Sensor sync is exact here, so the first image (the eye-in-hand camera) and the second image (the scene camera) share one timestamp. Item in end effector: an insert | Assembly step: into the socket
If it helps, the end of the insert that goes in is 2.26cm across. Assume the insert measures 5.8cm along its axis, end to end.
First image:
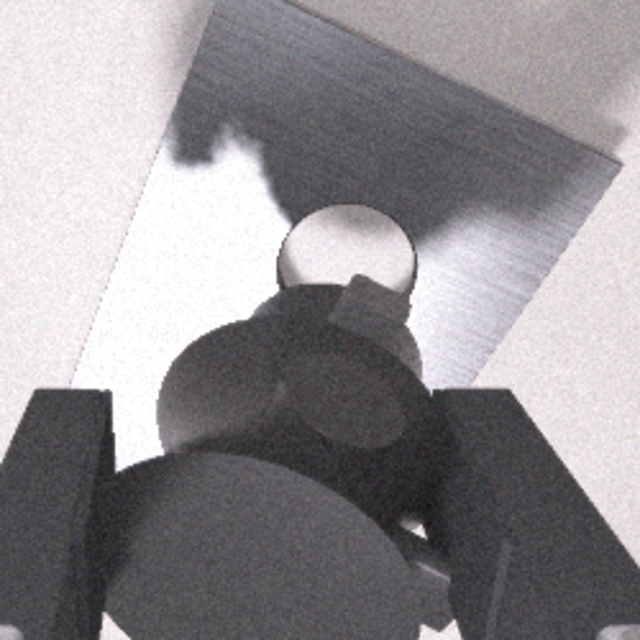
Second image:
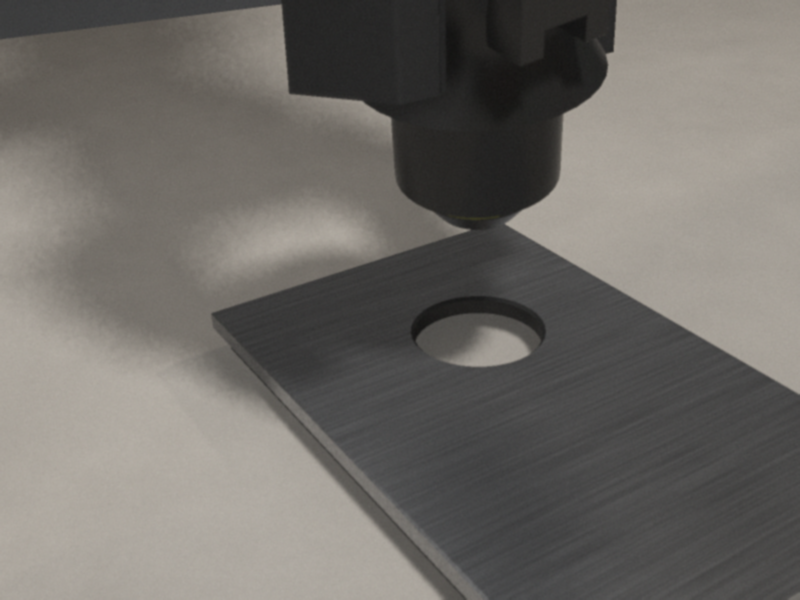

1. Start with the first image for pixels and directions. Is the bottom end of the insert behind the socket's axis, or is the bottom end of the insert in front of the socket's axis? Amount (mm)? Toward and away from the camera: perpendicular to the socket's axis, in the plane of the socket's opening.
0 mm

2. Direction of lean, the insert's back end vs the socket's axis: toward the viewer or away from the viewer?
Away

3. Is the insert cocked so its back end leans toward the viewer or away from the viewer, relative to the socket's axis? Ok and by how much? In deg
5 deg away

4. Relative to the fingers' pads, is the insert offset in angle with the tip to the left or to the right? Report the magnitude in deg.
18 deg right

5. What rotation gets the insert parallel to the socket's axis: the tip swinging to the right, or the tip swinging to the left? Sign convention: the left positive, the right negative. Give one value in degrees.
9
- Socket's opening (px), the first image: [345, 271]
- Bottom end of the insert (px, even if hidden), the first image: [338, 338]
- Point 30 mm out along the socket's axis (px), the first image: [340, 347]
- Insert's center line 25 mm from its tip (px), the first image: [303, 429]
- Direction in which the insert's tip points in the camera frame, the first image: [0.31, -0.63, 0.72]
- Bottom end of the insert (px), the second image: [477, 205]
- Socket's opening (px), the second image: [478, 329]
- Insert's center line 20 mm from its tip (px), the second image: [476, 110]
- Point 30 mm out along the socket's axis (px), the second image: [477, 189]
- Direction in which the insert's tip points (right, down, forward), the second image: [0.06, 0.76, 0.65]
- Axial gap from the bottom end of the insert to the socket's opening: 27 mm
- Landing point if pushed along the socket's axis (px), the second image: [477, 330]
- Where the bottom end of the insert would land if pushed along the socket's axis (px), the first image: [343, 271]

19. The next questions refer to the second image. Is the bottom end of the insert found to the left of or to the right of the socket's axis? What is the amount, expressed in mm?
0 mm

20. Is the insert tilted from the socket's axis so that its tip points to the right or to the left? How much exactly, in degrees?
0 deg

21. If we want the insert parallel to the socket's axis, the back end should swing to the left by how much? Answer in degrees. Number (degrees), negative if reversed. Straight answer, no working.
0
